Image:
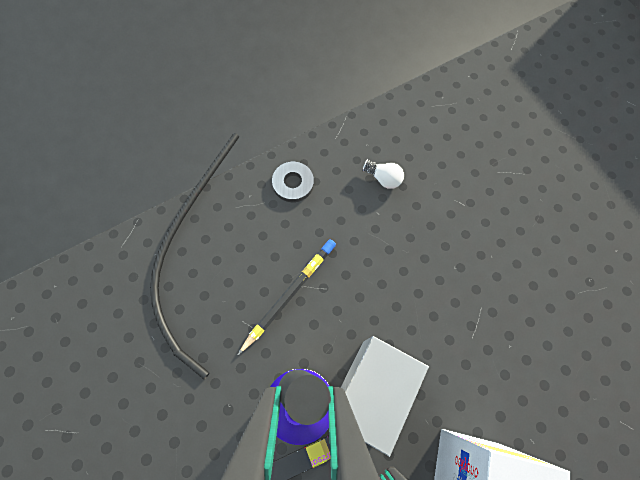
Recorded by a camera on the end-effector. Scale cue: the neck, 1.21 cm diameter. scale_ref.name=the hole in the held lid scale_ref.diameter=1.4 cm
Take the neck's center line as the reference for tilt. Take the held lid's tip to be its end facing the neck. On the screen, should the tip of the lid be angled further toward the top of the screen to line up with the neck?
No
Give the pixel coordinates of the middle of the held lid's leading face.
[297, 390]
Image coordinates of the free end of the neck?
[297, 412]
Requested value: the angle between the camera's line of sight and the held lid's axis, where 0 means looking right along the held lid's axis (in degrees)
11
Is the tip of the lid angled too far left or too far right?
Too far left
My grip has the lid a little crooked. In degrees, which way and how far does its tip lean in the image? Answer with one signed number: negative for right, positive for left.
10°
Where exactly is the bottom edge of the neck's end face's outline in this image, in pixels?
[296, 425]
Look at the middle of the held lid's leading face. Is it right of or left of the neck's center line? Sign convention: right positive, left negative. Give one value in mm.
0.5
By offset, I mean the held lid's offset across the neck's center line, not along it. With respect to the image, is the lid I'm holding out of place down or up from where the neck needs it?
up
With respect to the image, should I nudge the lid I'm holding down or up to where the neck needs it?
down
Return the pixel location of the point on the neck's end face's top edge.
[297, 399]
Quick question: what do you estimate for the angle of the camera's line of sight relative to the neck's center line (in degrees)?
6
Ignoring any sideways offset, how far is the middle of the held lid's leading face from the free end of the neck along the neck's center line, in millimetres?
Can't tell exactly from nearly end-on: probably 8 to 31 mm. A look from the side would help.
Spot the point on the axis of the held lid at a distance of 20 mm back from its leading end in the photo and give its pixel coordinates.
[304, 396]
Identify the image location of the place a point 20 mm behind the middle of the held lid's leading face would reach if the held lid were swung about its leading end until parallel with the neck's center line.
[295, 392]
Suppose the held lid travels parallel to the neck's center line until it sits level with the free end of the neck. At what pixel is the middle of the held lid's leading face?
[298, 388]
